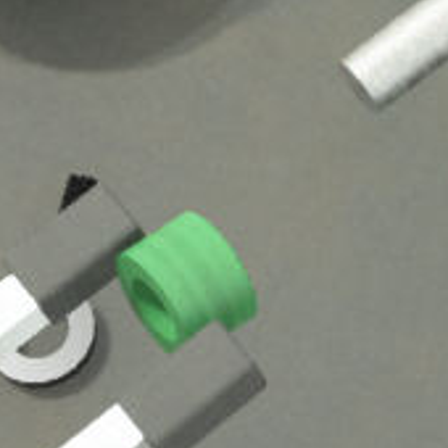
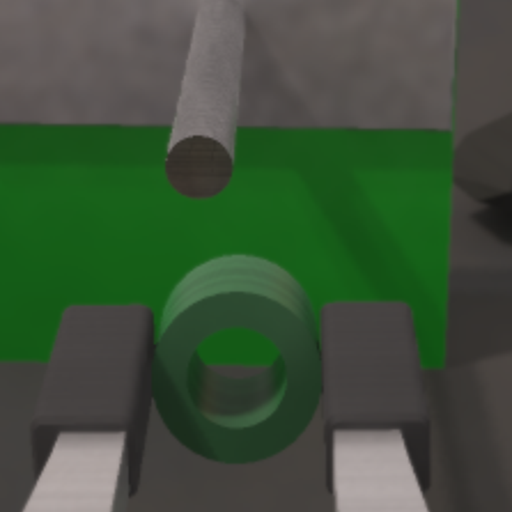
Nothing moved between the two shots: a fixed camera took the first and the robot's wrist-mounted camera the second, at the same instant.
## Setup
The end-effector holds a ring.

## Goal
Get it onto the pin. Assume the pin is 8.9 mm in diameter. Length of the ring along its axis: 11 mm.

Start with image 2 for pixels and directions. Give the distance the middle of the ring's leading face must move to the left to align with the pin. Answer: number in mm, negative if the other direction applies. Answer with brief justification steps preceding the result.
Leading end at [238, 332], pin at [198, 167]
Gap along the axis ≈ 28.6 mm
Pushed straight on, it lands at [245, 204]
Its miss has a component of 50.6 px to the right
Scale that way ≈ 7.62 px/mm
Offset = 50.6 / 7.62 = 6.6 mm
Answer: 6.6
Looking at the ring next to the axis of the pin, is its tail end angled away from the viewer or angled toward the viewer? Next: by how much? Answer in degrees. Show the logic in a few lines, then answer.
If it were straight, the ring would be seen about 33° from end-on
It's seen about 22° from end-on
Its tail end leans 33 - 22 = 11° toward the viewer, so its leading end points away from the viewer
Answer: toward, 11 degrees
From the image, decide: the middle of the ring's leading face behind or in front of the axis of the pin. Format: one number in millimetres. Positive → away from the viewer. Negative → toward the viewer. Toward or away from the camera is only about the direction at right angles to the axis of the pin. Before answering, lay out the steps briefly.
Image 2: leading end at [238, 332], pin at [198, 167]
Image 1: leading end at [220, 264], pin at [357, 87]
Let g be the gap along the axis, d the offset away from image 2's camera, and s the offset to the right in image 2
s ≈ 6.6 mm
In image 2 it looks 16.2 mm out along the axis: 0.43 g + 0.9 d - 0.04 s = 16.2
In image 1 it looks 28.5 mm out along the axis: 0.98 g + 0.19 d - 0.06 s = 28.5
Solving: g = 28.6 mm, d = 4.6 mm
Answer: 4.6
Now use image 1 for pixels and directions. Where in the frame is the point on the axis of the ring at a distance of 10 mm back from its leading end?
[158, 305]
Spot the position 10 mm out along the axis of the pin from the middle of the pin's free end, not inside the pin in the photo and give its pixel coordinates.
[298, 132]
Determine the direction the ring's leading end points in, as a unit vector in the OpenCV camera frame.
[0.73, -0.48, 0.49]
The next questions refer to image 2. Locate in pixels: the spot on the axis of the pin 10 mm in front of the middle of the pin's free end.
[193, 203]
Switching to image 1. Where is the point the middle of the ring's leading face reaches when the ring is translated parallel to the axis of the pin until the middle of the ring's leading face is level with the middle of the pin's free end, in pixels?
[389, 135]
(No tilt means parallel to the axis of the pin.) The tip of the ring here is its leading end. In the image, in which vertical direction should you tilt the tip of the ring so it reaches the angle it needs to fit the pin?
Up
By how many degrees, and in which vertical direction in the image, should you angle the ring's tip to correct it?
4° up
